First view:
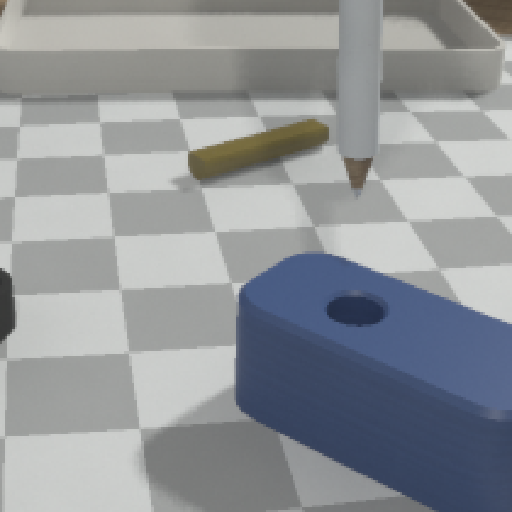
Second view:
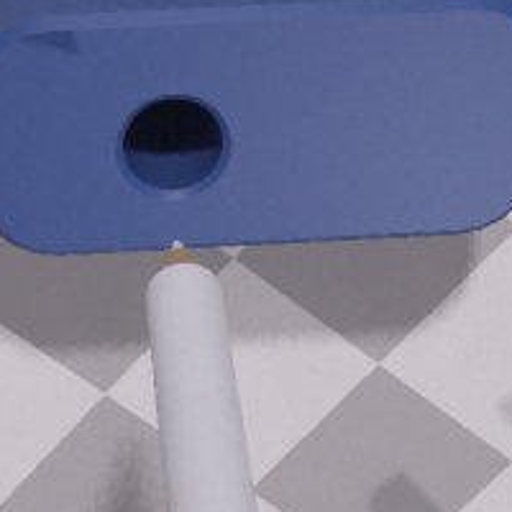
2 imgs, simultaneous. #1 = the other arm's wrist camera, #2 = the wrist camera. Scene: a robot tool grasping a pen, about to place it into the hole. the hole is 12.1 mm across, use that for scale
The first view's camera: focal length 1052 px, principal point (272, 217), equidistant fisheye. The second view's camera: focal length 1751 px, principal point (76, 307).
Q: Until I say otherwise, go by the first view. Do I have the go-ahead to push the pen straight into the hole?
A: No. Tilt the pen's back end 3° to the right and 3° further from the camera, pivoting on its leading end. Move the pen 1.7 mm to the right. Then push it straight in.
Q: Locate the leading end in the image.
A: (356, 198)
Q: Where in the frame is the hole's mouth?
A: (355, 307)
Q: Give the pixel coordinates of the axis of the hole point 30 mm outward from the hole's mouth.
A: (367, 173)
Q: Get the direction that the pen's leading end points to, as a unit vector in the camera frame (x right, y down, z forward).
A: [0.02, 0.87, 0.49]
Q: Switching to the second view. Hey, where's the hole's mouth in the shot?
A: (173, 148)
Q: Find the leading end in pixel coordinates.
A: (176, 244)
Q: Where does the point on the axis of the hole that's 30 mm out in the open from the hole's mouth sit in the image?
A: (198, 265)
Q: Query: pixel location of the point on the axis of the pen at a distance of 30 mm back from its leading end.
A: (198, 409)
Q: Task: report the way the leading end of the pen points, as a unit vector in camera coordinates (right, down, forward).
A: [-0.02, -0.55, 0.84]
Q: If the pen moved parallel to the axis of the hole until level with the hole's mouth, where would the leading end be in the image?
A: (158, 150)
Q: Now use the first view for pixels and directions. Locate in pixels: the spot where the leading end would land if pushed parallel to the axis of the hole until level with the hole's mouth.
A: (347, 304)
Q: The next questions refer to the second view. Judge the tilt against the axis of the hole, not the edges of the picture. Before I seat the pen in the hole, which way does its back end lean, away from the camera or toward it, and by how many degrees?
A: Away from the camera, by 3 degrees.
